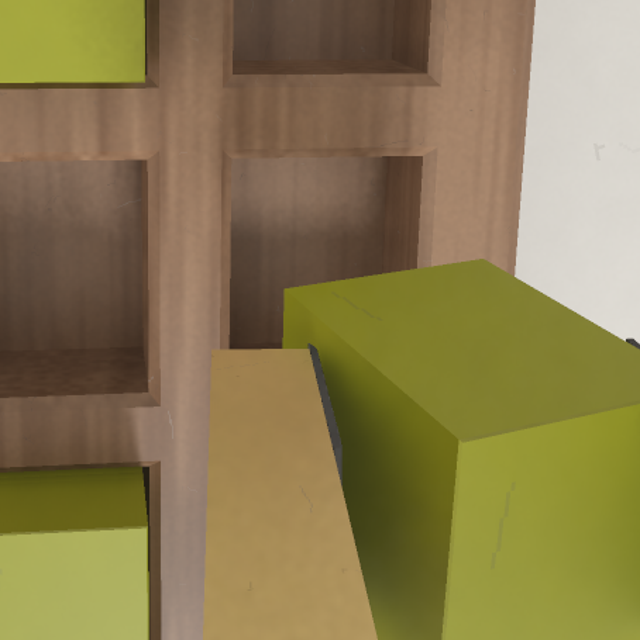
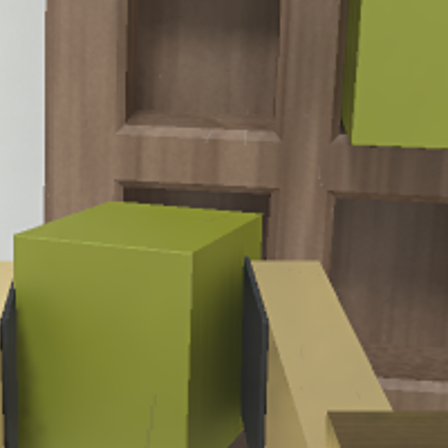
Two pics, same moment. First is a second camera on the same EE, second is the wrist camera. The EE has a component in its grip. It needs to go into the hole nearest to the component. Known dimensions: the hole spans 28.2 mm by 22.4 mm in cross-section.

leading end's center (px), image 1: (378, 401)
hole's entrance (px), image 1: (326, 277)
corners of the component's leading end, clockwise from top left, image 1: (283, 288), (482, 257), (460, 499), (276, 544)
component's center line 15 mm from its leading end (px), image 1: (469, 484)
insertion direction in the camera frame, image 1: [-0.11, -0.23, 0.97]
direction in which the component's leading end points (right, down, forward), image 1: [-0.36, -0.29, 0.88]
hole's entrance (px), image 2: (192, 281)
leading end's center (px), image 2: (182, 307)
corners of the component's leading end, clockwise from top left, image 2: (111, 200), (263, 213), (254, 416), (107, 393)
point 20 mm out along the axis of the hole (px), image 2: (182, 326)
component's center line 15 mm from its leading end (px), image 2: (140, 335)
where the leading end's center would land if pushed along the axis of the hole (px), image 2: (194, 253)
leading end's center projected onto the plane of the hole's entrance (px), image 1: (323, 314)
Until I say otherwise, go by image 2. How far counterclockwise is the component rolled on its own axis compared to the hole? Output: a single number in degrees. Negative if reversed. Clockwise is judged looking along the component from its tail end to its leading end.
1.3
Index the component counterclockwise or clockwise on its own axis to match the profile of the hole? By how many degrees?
1.3 deg clockwise
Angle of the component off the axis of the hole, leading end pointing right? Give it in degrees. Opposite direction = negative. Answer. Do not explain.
15.6
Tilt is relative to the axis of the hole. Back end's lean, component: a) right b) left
b
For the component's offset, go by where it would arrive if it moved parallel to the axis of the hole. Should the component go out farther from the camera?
Yes
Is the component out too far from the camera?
No
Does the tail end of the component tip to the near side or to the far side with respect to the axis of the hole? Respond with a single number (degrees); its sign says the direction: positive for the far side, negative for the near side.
-1.8
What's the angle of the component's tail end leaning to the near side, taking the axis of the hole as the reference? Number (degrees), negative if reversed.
1.8
